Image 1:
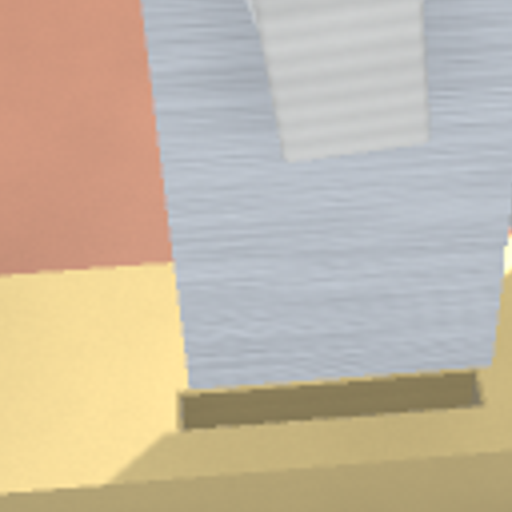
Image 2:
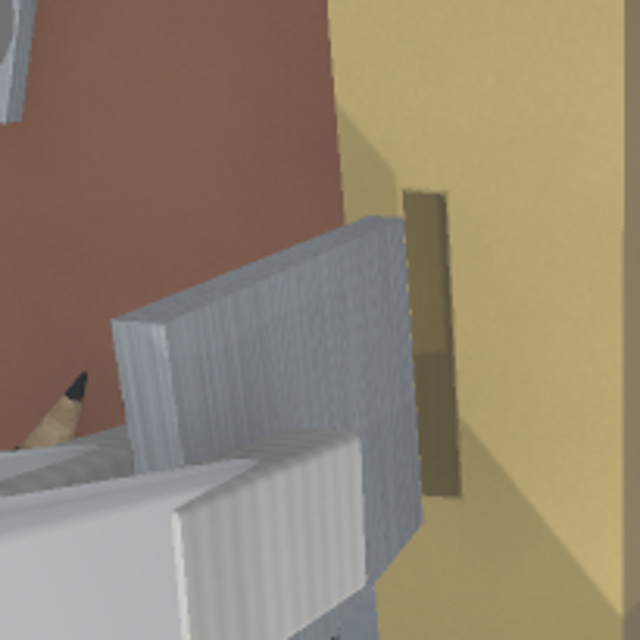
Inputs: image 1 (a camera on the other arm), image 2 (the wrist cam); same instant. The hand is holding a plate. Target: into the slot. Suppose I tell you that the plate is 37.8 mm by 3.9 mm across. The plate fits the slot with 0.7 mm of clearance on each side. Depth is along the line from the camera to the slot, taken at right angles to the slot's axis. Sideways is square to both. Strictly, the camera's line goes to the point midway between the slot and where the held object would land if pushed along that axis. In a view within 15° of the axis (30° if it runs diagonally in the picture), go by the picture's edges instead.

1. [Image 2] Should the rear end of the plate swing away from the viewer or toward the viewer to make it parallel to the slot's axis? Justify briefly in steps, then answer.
If it were straight, the plate would be seen about 26° from end-on
It's seen about 22° from end-on
Its rear end leans 26 - 22 = 4° toward the viewer, so its leading end points away from the viewer
So: away
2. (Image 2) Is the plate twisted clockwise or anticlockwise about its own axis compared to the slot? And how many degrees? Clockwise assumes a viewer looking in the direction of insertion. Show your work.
Across its leading end, its midline runs from [387, 216] to [408, 521]
Matched to the slot, that would run from [387, 216] to [408, 521]
So it's rolled about 0°
So: 0°
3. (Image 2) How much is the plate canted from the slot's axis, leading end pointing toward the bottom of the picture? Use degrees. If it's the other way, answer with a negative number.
-3
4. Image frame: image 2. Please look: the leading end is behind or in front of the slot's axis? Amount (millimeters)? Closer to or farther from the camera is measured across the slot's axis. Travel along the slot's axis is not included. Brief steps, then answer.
Image 2: leading end at [398, 376], slot at [431, 353]
Image 1: leading end at [340, 366], slot at [330, 398]
Let g be the gap along the axis, d the offset away from image 2's camera, and s the offset downward in image 2
s ≈ 0.4 mm
In image 2 it looks 4.9 mm out along the axis: 0.41 g + 0.91 d = 4.9
In image 1 it looks 4.0 mm out along the axis: 0.53 g - 0.66 d + 0.53 s = 4.0
Solving: g = 8.9 mm, d = 1.4 mm
So: behind, 1.4 mm
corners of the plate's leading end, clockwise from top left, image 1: [188, 366], [485, 343], [491, 367], [189, 390]
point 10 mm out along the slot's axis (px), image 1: [330, 355]
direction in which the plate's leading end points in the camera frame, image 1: [0.01, 0.73, 0.68]
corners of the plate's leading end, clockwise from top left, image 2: [370, 215], [403, 217], [423, 522], [393, 520]
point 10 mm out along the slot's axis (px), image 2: [401, 370]
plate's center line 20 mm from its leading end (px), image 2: [344, 420]
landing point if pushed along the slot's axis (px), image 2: [424, 360]
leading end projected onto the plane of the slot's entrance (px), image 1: [339, 404]
